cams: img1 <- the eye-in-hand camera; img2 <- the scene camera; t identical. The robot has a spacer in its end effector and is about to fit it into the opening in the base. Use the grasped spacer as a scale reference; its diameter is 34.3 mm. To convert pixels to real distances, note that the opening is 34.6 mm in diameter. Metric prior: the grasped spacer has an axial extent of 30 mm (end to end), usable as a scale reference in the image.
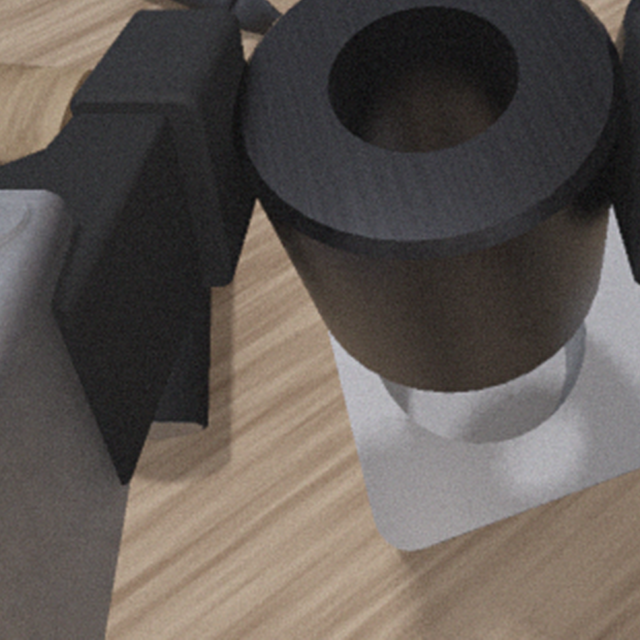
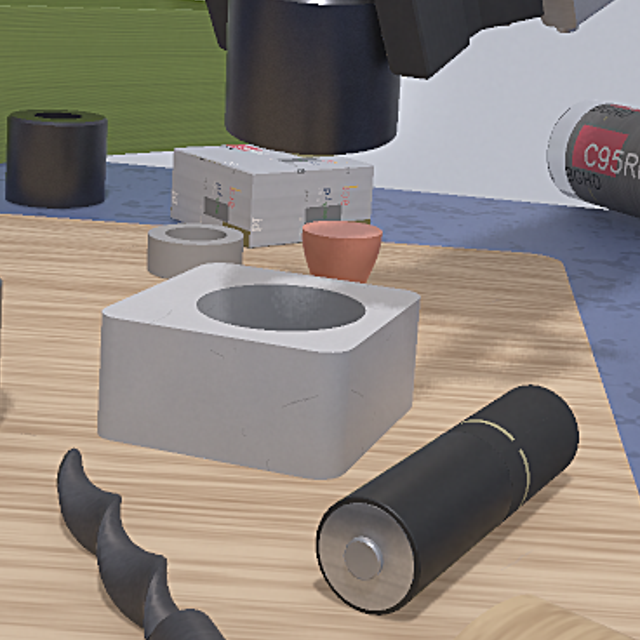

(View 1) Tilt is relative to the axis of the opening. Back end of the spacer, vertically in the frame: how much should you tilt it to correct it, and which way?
8°, down
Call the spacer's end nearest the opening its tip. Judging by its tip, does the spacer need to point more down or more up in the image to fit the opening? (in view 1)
up
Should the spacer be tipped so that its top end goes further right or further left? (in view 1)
right
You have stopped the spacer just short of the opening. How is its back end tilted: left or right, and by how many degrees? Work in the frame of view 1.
Left, 6°
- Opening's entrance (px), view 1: (477, 324)
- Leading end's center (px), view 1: (453, 242)
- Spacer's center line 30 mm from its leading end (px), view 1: (422, 74)
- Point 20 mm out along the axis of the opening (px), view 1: (484, 287)
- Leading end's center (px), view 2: (311, 126)
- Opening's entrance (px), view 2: (281, 306)
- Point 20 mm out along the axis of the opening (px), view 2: (287, 211)
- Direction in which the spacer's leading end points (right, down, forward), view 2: [-0.09, 0.94, 0.32]
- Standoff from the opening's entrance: 38 mm
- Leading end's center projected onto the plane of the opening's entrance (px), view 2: (299, 311)
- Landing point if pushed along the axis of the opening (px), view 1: (448, 325)
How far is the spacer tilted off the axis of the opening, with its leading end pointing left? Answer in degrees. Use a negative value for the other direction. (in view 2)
-1
